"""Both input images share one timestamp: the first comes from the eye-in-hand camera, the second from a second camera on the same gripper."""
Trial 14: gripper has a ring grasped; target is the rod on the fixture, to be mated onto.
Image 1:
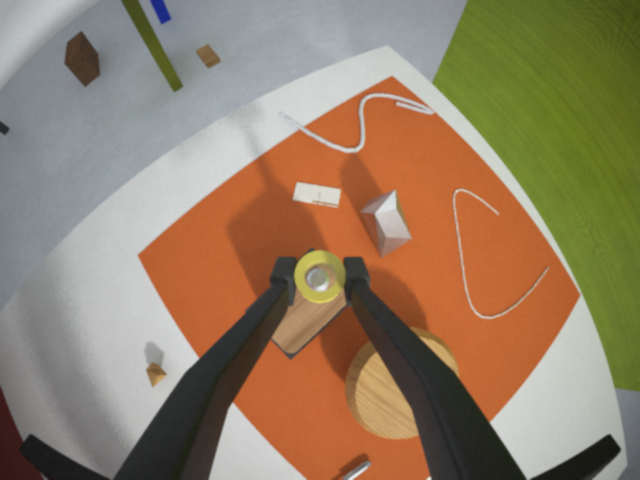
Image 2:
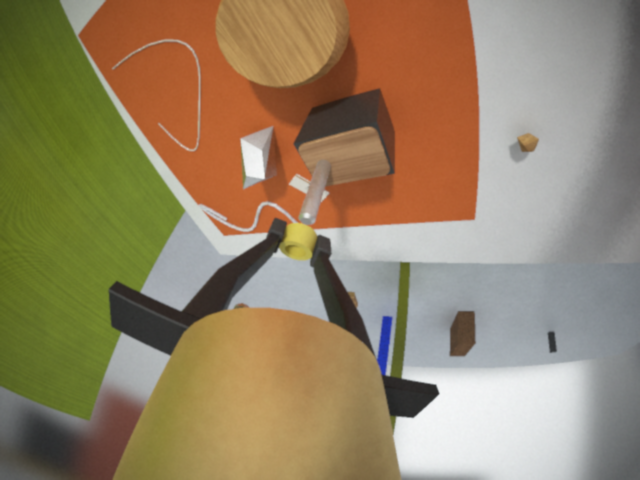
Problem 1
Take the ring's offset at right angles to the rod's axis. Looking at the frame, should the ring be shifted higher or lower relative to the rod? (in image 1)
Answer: Higher
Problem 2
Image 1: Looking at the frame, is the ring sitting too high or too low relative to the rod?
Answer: Too low
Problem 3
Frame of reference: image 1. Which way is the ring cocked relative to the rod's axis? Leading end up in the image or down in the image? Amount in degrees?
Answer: down, 2 deg
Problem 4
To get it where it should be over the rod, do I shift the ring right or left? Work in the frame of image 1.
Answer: left
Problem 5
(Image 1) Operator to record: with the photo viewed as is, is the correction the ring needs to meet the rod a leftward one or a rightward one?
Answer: Leftward
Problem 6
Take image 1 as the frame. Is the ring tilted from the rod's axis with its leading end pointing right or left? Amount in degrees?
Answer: left, 1 deg
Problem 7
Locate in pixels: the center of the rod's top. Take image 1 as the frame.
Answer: (318,279)
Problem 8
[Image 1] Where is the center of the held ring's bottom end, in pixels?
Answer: (319,280)
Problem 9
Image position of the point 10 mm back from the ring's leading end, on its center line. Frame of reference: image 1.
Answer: (320,276)
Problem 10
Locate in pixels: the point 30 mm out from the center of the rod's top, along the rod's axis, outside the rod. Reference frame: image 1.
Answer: (317,271)
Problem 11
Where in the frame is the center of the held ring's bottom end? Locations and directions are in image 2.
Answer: (301,233)
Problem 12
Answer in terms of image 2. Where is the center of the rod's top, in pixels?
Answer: (306,221)
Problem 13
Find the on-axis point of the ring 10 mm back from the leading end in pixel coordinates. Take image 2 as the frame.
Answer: (297,245)
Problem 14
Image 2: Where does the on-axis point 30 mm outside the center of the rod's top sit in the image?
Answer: (295,256)
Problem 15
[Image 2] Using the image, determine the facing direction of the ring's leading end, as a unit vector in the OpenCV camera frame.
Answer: [0.23, -0.80, 0.56]
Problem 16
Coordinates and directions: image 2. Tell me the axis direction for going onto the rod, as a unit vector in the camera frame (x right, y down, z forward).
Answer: [0.20, -0.79, 0.58]
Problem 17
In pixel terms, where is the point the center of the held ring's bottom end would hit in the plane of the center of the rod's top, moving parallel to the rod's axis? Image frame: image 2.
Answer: (305,219)
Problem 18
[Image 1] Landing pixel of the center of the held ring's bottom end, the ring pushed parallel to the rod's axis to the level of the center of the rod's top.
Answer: (319,282)
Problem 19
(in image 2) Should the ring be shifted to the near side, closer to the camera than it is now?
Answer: No
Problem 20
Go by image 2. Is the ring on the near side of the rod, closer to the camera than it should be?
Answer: Yes
